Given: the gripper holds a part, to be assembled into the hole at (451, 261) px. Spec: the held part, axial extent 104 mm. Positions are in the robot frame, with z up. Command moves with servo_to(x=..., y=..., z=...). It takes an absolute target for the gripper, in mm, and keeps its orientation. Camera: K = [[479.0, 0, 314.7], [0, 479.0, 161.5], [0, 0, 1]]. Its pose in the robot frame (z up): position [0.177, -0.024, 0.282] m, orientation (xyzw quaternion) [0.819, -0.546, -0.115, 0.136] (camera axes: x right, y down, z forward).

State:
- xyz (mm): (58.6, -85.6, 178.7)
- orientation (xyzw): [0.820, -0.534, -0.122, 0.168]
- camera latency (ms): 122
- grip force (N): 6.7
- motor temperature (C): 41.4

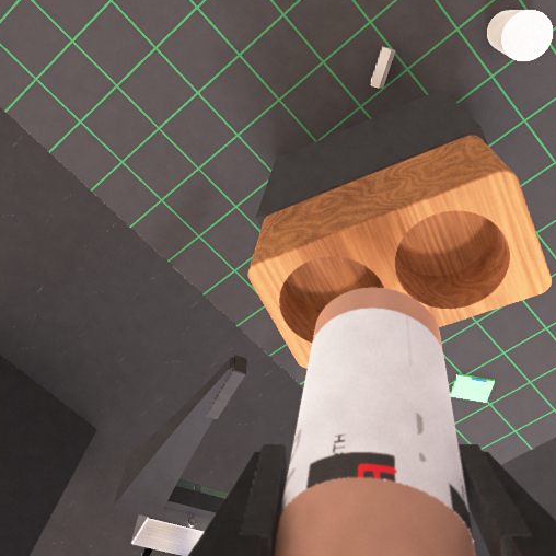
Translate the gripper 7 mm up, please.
servo_to(x=58.6, y=-85.6, z=185.7)
